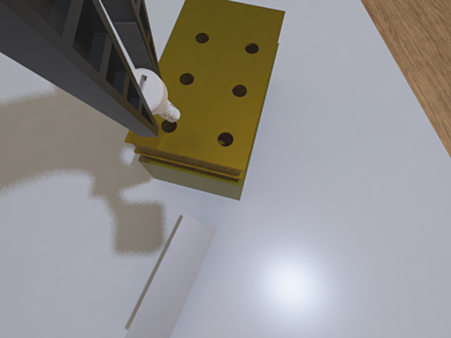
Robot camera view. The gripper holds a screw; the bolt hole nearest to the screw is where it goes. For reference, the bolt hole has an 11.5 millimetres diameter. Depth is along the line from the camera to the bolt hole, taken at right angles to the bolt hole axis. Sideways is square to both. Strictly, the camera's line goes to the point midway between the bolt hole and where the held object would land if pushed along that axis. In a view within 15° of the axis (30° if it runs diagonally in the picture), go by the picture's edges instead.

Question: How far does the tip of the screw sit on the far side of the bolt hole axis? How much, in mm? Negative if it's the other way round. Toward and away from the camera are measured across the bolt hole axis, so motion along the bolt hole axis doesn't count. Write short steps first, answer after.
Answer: Tip at x=172, y=114, bolt hole at x=169, y=125
Gap along the axis ≈ 17.7 mm
Pushed straight in, it lands at x=177, y=127
Its miss has a component of 4.6 px toward the camera
Scale that way ≈ 1.22 px/mm
Offset = 4.6 / 1.22 = 3.8 mm
=> -3.8
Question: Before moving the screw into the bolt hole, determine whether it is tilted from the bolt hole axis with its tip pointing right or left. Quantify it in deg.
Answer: 9° right
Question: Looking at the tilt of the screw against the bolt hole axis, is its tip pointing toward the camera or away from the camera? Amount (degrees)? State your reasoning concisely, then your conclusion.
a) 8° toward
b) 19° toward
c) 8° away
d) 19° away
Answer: Tip at x=172, y=114
50 mm back along its center line: x=148, y=96
If it were straight, that would be at x=152, y=59
The difference has a component of 28.3 px toward the camera
At about 1.74 px/mm, that's 28.3 / 1.74 = 16.3 mm
Its tail end leans asin(16.3 / 50) = 19° that way, so its tip points away from the camera
=> d
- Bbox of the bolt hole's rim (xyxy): [161, 118, 177, 132]
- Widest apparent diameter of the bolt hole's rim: 16 px
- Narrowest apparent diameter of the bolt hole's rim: 14 px
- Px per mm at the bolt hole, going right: 1.4
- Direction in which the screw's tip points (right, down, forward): [0.02, -0.04, 1.00]
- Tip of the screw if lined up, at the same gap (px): x=163, y=112
